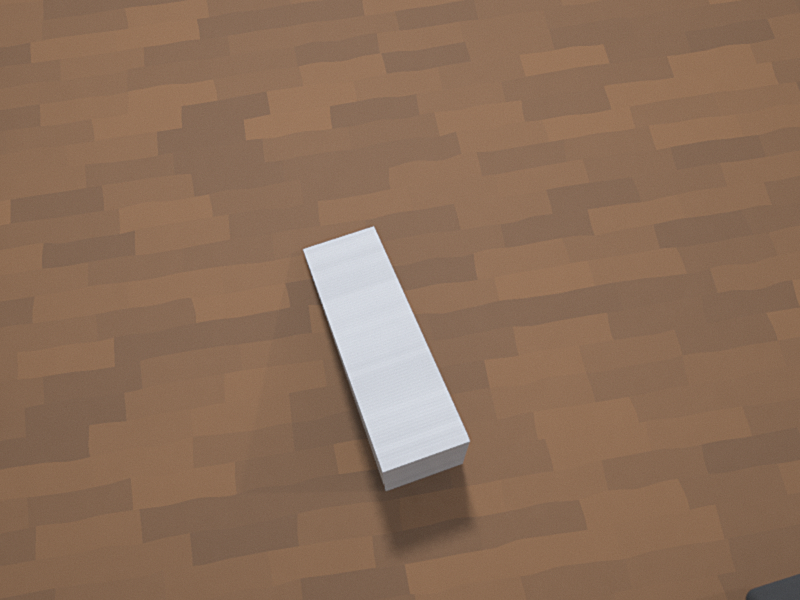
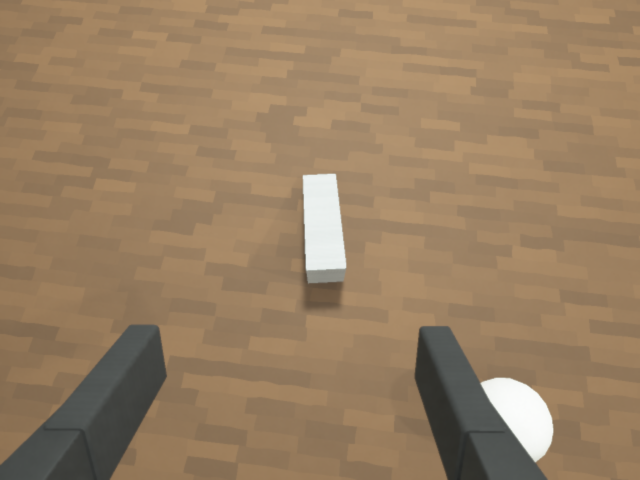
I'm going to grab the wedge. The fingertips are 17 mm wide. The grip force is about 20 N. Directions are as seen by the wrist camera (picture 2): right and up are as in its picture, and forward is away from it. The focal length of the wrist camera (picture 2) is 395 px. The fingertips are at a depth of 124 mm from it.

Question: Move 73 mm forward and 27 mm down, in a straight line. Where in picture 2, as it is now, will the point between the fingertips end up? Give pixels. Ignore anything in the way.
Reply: (301, 364)

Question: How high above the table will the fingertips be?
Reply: 35 mm

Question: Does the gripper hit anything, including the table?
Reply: No
